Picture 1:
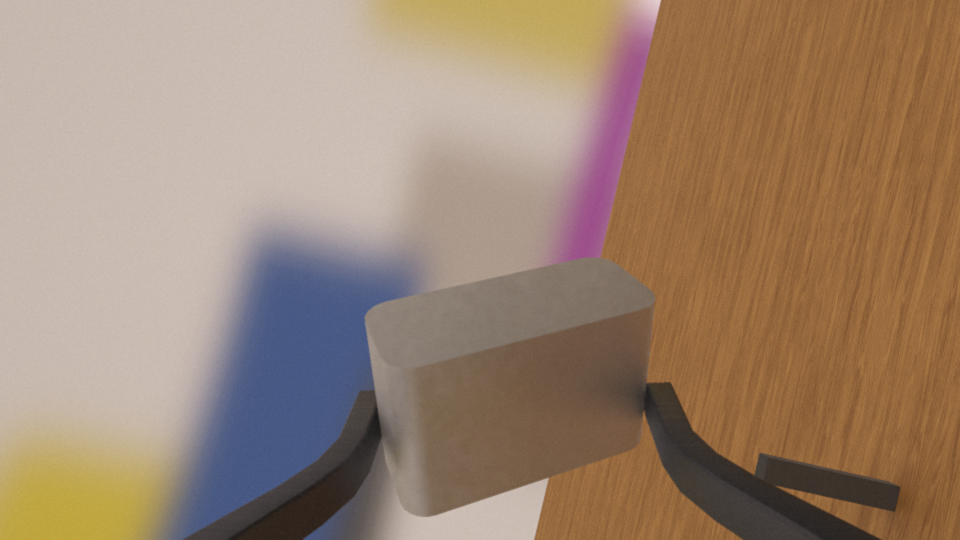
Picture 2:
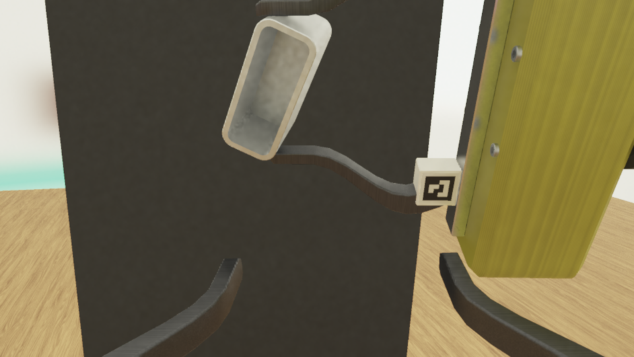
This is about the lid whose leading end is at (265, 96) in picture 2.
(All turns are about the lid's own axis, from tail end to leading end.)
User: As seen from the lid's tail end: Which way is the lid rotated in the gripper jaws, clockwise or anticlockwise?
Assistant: Anticlockwise
